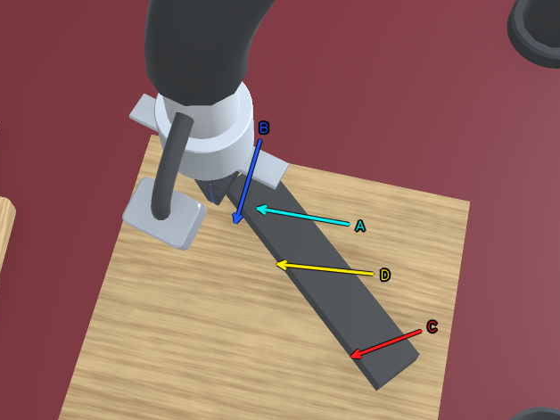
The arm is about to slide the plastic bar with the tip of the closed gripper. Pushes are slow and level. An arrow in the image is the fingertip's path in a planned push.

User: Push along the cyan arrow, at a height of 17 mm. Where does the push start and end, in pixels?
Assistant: From (348, 224) to (258, 208)

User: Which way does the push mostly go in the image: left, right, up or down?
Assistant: left

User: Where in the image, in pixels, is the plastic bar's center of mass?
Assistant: (317, 270)

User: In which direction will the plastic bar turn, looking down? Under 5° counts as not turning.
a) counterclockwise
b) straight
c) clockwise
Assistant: a
